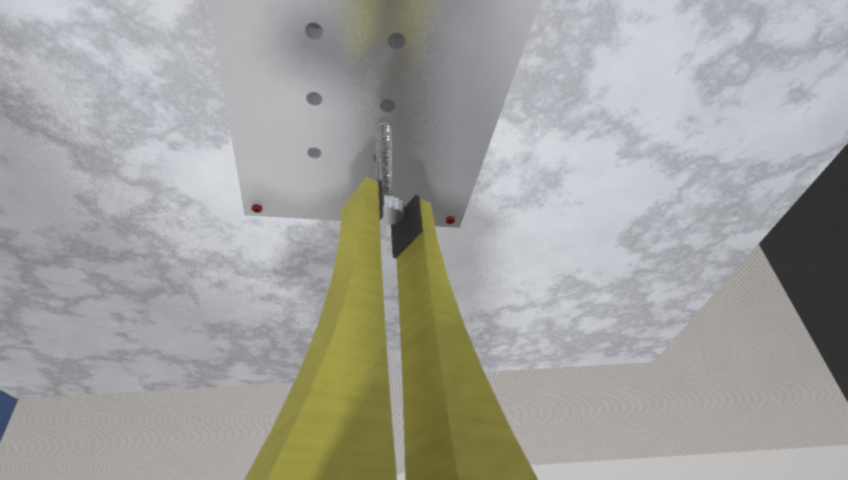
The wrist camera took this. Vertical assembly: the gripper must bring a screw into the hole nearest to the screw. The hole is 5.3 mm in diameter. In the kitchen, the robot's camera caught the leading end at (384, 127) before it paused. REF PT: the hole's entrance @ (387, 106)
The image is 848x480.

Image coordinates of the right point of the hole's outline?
(395, 105)

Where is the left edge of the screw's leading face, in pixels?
(376, 127)

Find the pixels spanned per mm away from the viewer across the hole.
2.4

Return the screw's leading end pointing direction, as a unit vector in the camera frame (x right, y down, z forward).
[-0.03, -0.90, 0.44]

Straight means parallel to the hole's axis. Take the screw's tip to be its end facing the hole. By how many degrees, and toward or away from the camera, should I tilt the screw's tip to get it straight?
11 degrees, away from the camera.

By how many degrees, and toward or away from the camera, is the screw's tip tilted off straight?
11 degrees, toward the camera.

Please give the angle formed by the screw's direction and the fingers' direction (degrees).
13 degrees

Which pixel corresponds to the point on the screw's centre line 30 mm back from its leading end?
(384, 207)

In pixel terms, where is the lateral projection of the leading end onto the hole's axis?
(388, 121)

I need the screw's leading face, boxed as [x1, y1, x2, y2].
[376, 122, 391, 132]

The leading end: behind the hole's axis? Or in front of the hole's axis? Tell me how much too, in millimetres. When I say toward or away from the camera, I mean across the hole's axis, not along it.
behind, 3 mm

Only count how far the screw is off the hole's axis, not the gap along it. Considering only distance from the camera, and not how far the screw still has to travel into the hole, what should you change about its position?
Move it closer to the camera

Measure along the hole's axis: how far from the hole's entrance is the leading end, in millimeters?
8 mm

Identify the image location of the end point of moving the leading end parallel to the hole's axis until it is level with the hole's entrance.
(383, 112)
